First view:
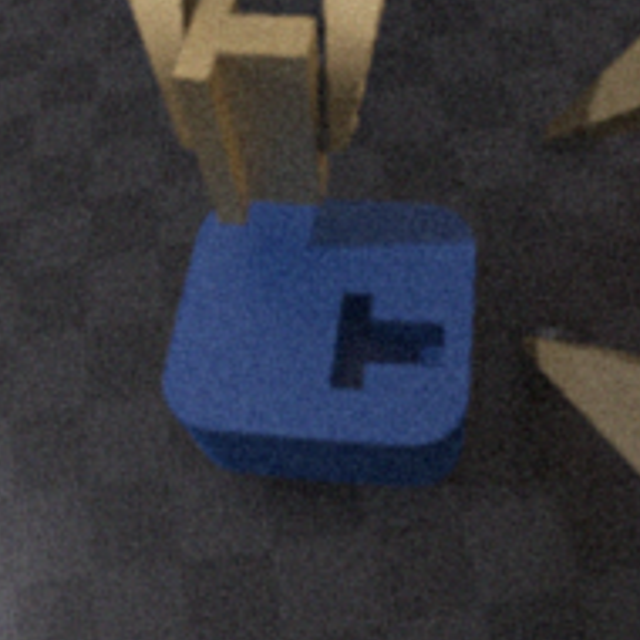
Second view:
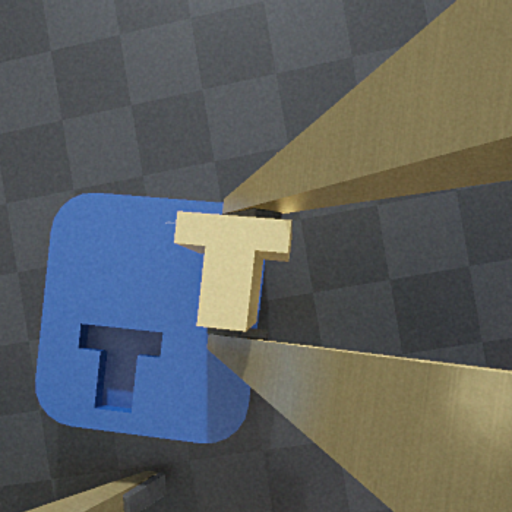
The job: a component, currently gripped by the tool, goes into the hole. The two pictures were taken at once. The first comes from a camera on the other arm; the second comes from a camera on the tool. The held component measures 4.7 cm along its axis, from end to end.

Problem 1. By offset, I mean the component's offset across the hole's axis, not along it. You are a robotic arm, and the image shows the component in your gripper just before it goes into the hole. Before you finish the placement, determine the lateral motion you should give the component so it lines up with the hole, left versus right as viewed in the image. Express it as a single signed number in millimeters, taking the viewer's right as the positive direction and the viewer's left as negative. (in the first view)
+18 mm
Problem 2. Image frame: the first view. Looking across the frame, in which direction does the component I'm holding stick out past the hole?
To the left.
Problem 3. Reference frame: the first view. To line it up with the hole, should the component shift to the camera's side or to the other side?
the camera's side
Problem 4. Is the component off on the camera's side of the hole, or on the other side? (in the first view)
the other side
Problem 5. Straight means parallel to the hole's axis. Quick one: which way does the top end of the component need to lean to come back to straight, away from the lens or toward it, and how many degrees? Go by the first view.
Away from the lens, 3°
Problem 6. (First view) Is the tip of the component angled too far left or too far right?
Too far left
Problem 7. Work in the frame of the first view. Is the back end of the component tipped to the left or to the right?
right
